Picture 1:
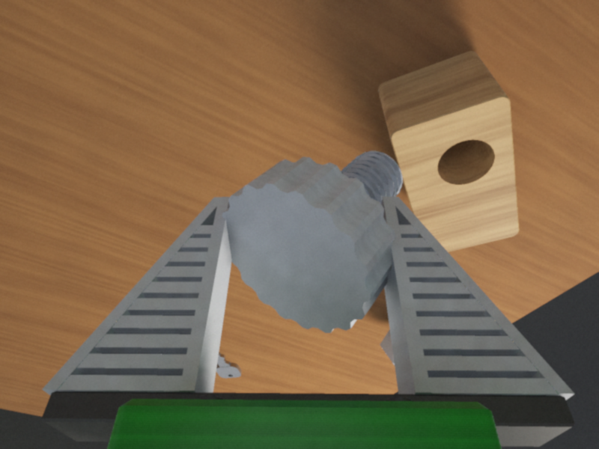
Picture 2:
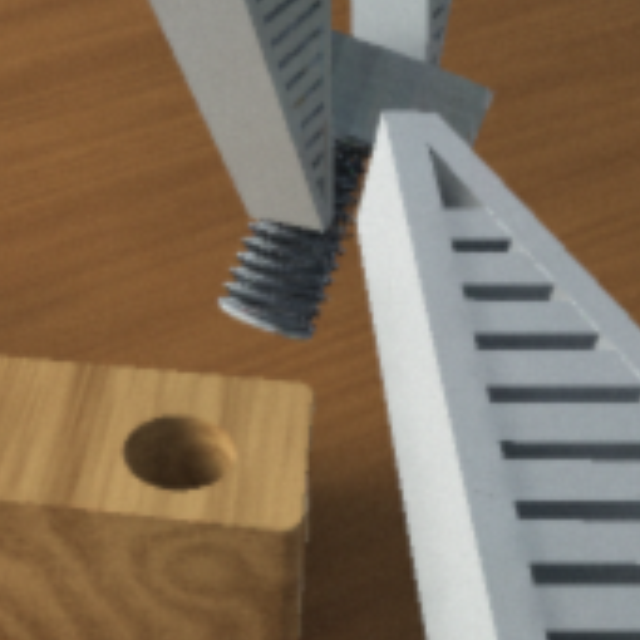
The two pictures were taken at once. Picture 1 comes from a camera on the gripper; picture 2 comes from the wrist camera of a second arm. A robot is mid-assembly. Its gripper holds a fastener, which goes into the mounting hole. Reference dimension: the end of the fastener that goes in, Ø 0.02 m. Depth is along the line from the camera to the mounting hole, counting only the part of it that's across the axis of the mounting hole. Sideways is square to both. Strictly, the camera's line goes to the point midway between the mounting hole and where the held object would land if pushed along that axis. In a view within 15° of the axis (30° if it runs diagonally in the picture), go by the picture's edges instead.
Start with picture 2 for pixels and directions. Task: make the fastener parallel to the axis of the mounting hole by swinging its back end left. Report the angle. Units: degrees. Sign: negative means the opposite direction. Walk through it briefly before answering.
Leading end at (264, 322)
50 mm back along its center line: (358, 80)
If it were straight, that would be at (271, 93)
The difference has a component of 94.5 px right
At about 5.55 px/mm, that's 94.5 / 5.55 = 17.0 mm
Its back end leans asin(17.0 / 50) = 20° that way, so its leading end points left
=> 20

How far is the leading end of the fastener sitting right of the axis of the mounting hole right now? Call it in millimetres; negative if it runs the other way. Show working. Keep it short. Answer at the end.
Leading end at (264, 322), mounting hole at (178, 451)
Gap along the axis ≈ 7.7 mm
Pushed straight in, it lands at (263, 353)
Its miss has a component of 83.0 px right
Scale that way ≈ 5.32 px/mm
Offset = 83.0 / 5.32 = 15.6 mm
=> 15.6

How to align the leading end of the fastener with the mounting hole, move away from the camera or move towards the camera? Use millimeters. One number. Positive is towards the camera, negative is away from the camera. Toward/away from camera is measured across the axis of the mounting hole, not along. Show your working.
Picture 2: leading end at (264, 322), mounting hole at (178, 451)
Picture 1: leading end at (377, 175), mounting hole at (465, 163)
Let g be the gap along the axis, d the offset away from picture 2's camera, and s the offset to the right in picture 2
s ≈ 15.6 mm
In picture 2 it looks 25.0 mm out along the axis: 0.75 g + 0.66 d - 0.03 s = 25.0
In picture 1 it looks -28.2 mm across the axis (right is positive): -1.0 d + 0.09 s = -28.2
Solving: g = 7.9 mm, d = 29.6 mm
=> 29.6

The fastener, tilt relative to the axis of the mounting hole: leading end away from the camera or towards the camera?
Towards
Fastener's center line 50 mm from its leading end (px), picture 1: (301, 251)
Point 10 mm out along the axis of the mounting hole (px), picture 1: (473, 179)
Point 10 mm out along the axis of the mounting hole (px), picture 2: (178, 409)
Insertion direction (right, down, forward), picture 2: [0.06, 0.85, 0.52]
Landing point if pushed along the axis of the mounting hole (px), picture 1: (375, 162)
